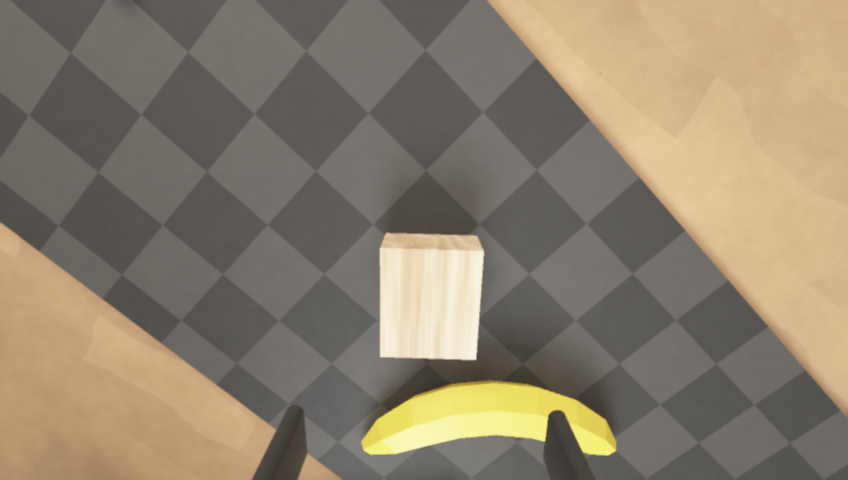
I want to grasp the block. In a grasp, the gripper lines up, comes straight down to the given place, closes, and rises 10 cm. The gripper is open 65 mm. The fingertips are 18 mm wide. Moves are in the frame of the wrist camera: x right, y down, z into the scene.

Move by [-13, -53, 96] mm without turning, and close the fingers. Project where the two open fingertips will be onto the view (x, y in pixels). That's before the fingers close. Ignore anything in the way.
[337, 238] and [462, 240]

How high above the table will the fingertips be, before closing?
2 mm

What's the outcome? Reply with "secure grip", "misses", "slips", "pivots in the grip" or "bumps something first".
bumps something first
